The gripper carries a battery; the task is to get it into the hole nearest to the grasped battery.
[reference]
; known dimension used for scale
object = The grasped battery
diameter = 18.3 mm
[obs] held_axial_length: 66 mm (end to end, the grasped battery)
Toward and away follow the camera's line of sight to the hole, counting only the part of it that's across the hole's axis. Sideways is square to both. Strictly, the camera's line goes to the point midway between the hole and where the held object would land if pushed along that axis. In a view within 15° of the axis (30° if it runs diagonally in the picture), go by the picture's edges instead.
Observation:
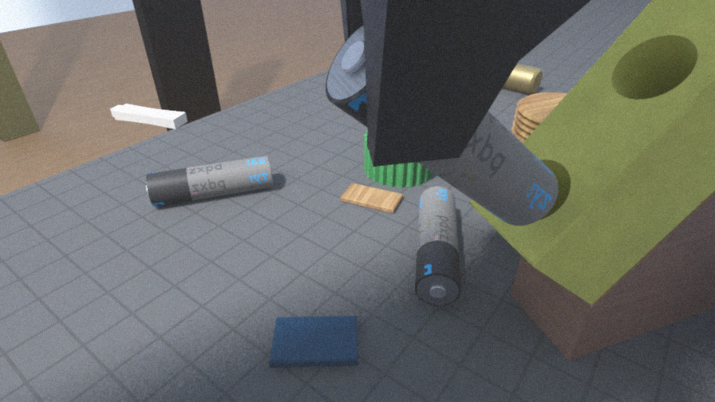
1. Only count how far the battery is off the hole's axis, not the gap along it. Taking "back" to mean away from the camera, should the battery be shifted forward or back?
back
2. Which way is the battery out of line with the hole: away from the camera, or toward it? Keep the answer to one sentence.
It is out of line toward the camera.
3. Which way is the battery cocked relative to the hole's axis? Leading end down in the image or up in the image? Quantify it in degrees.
0 degrees
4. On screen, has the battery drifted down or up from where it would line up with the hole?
Down
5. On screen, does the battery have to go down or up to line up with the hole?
Up
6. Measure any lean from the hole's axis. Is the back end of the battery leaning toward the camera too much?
Yes
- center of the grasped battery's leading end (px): [524, 194]
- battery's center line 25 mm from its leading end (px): [475, 154]
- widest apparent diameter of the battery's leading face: 70 px
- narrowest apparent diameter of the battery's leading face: 56 px
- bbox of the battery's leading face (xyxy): [494, 164, 558, 226]
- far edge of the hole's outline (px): [515, 172]
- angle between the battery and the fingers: 46 degrees
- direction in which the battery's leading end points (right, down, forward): [0.70, 0.37, 0.61]
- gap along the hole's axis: 10 mm
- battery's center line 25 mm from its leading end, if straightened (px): [473, 152]
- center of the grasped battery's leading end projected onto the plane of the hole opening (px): [541, 208]
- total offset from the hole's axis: 7 mm
